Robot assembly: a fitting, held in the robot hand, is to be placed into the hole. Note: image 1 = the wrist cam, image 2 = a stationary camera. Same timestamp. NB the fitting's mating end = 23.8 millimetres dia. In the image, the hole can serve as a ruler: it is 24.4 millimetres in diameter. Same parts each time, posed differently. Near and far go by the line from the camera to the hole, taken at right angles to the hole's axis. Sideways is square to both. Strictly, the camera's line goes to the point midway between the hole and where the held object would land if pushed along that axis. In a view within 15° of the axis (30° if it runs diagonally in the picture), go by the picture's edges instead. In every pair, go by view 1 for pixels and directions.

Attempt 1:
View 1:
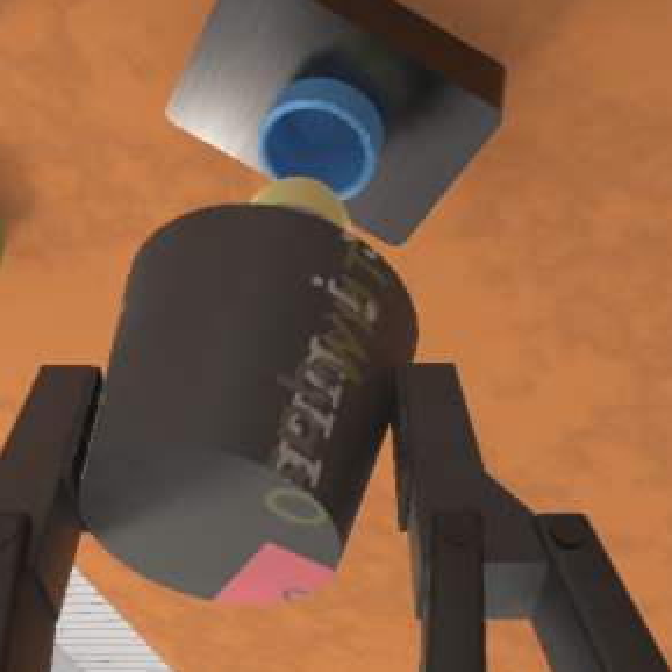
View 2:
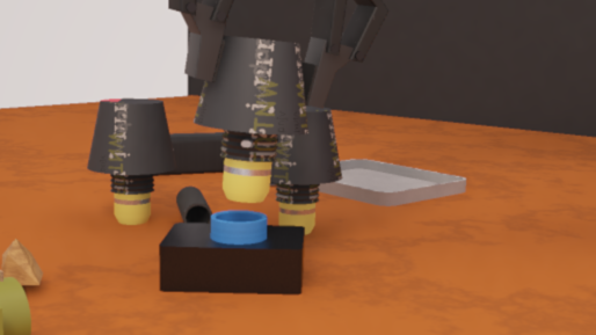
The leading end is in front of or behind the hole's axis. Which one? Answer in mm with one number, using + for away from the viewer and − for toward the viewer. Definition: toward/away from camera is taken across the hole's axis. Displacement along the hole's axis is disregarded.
8

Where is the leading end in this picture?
(302, 209)

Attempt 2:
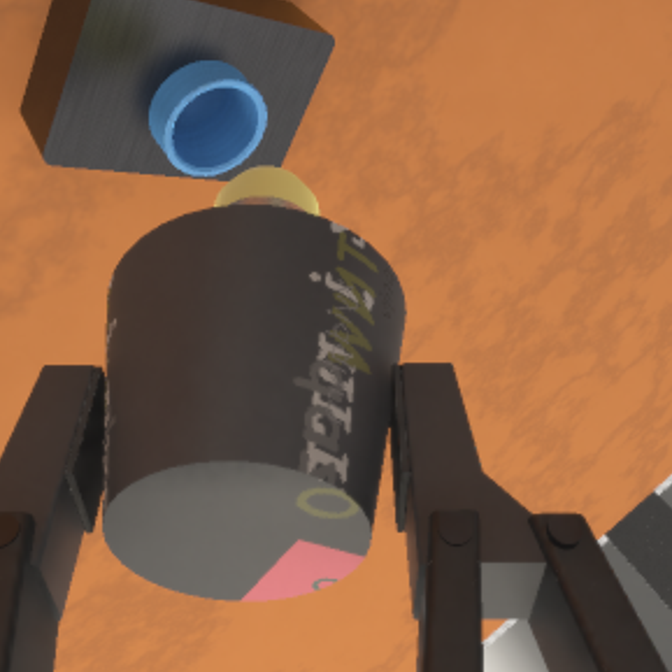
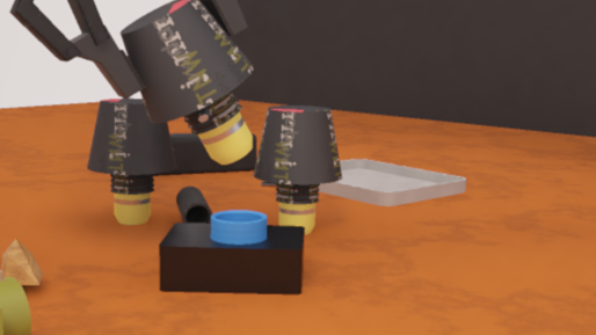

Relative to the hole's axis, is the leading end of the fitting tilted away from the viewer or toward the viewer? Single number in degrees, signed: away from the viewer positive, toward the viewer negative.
15.4

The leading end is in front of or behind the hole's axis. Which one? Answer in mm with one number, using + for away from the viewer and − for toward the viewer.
-2

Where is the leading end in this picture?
(268, 198)
